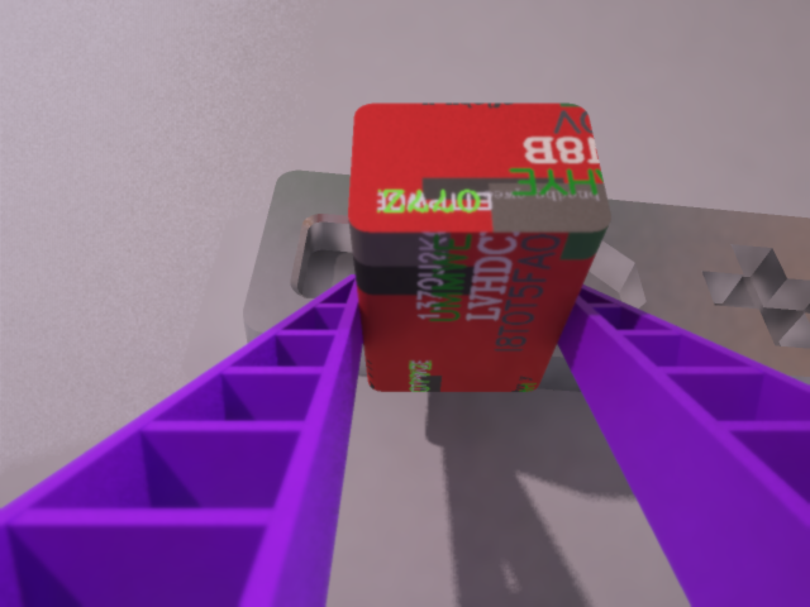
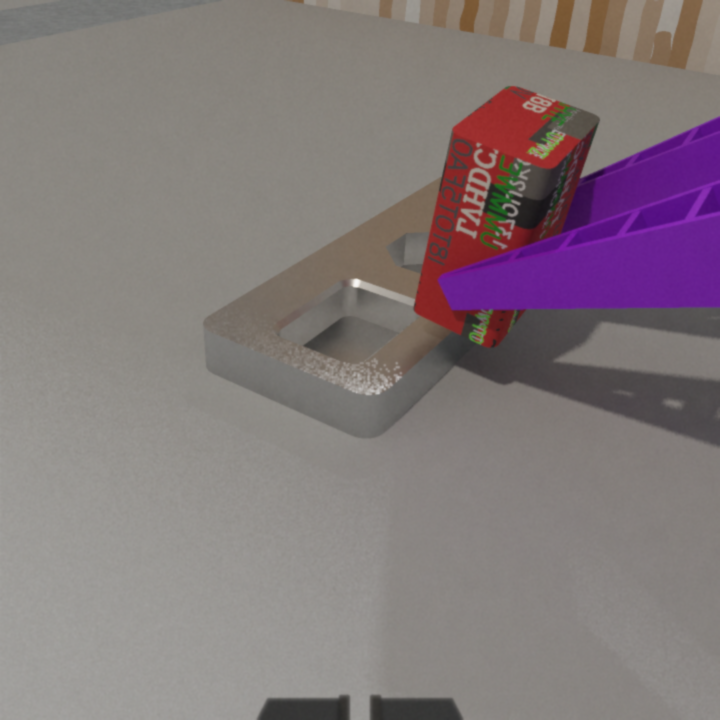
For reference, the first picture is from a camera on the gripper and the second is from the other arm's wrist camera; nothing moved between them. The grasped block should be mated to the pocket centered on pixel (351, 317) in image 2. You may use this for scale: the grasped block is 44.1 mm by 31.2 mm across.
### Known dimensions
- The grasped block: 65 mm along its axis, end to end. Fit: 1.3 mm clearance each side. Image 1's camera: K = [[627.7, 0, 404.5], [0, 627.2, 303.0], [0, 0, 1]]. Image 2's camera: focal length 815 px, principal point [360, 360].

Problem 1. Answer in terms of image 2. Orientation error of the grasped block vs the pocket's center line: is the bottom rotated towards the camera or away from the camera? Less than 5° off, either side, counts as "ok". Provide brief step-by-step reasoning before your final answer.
If it were straight, the grasped block would be seen about 62° from end-on
It's seen about 54° from end-on
Its tail end leans 62 - 54 = 8° towards the camera, so its bottom points away from the camera
=> Away
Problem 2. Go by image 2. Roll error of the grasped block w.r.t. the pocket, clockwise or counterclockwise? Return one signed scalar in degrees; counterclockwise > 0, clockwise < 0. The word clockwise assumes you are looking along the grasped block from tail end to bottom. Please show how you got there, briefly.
Across its bottom, its midline runs from [439, 279] to [520, 316]
Matched to the pocket, that would run from [440, 279] to [519, 317]
So it's rolled about 2° counterclockwise
=> 2
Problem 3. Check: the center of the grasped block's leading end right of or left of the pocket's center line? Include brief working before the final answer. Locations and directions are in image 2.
Bottom at [479, 298], pocket at [351, 317]
Gap along the axis ≈ 11.1 mm
Pushed straight in, it lands at [475, 325]
Its miss has a component of 123.5 px right
Scale that way ≈ 2.85 px/mm
Offset = 123.5 / 2.85 = 43.3 mm
=> Right
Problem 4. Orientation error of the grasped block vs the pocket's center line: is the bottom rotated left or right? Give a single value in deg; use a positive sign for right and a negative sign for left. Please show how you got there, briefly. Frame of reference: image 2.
Bottom at [479, 298]
50 mm back along its center line: [516, 168]
If it were straight, that would be at [499, 156]
The difference has a component of 15.5 px right
At about 3.3 px/mm, that's 15.5 / 3.3 = 4.7 mm
Its tail end leans asin(4.7 / 50) = 5° that way, so its bottom points left
=> -5
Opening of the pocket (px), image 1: [376, 258]
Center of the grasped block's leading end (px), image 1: [452, 337]
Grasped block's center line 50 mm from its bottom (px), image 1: [468, 215]
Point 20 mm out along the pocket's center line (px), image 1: [380, 210]
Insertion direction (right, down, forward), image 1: [-0.09, 0.64, 0.76]
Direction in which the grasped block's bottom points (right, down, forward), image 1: [0.00, 0.53, 0.85]
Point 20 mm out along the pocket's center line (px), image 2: [354, 266]
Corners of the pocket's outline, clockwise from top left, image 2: [272, 330], [348, 279], [426, 306], [355, 363]
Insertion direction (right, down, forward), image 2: [-0.05, 0.83, 0.55]
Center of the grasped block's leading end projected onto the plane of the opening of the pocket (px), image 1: [446, 361]
